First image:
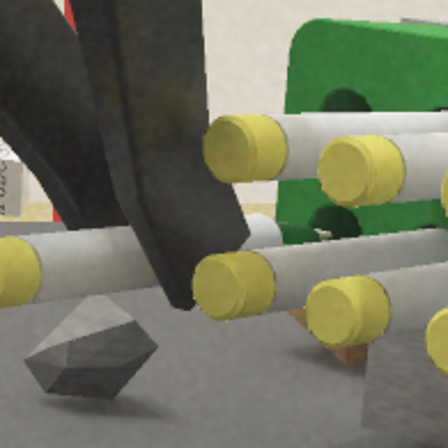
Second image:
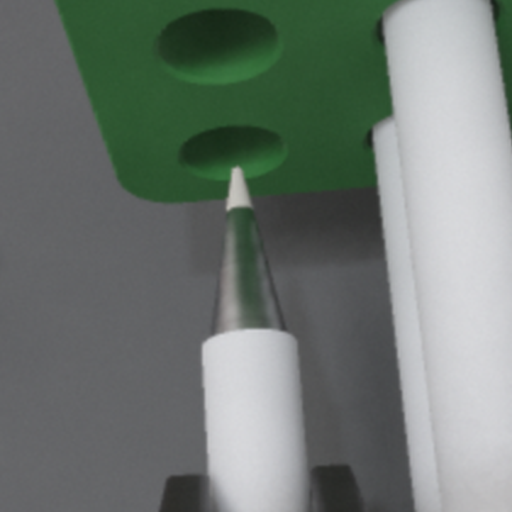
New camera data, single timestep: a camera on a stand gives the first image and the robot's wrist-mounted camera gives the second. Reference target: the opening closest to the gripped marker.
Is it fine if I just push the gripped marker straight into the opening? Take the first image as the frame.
Yes. It's lined up and straight, so guide it straight in.
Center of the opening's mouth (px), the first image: (334, 236)
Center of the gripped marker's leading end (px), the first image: (329, 235)
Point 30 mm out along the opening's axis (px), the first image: (252, 246)
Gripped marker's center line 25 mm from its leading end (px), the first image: (260, 242)
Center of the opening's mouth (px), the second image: (232, 154)
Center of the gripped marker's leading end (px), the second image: (237, 169)
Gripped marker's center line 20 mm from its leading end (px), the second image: (246, 306)
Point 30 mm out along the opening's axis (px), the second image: (247, 360)
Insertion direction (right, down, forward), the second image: [-0.06, -0.95, 0.31]
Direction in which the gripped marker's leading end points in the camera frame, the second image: [-0.06, -0.95, 0.31]
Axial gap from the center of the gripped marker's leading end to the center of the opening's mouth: 3 mm
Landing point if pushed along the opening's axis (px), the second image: (235, 151)
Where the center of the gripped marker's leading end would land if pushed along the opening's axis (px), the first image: (336, 234)
